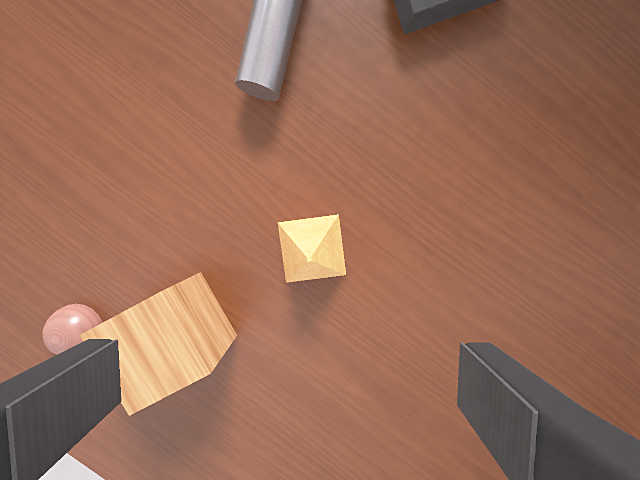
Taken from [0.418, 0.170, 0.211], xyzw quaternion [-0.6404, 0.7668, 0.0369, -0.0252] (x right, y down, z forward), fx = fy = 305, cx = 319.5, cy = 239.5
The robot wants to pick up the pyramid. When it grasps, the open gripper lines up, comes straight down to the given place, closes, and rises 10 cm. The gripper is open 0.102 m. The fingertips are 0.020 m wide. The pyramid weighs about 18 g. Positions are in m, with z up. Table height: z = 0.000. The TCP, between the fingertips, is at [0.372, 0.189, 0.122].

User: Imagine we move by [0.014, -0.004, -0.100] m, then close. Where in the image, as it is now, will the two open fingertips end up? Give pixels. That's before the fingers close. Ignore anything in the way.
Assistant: [227, 266] and [390, 267]

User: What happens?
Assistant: It's held firmly, and lifts cleanly.
